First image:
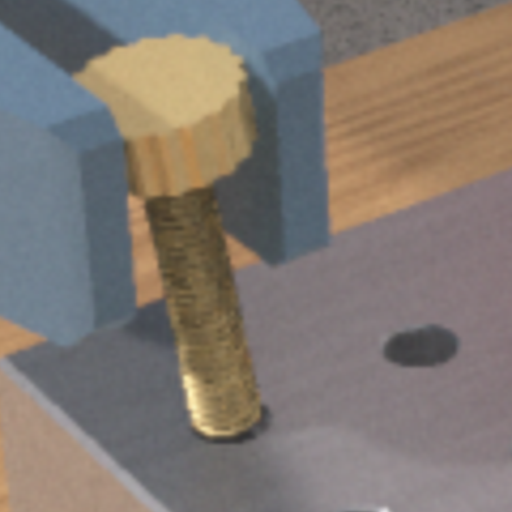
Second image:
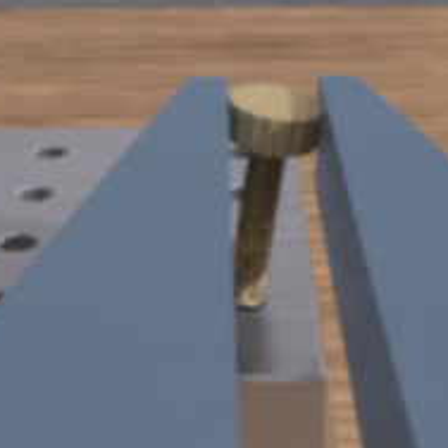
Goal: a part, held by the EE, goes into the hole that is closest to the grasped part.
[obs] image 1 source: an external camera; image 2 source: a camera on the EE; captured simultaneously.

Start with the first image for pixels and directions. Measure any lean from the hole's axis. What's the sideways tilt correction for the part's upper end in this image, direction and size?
Right, 7°
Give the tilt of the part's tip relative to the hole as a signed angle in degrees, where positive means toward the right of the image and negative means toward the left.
+7°
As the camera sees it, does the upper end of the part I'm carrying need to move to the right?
Yes
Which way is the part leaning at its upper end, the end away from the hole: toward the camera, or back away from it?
Toward the camera
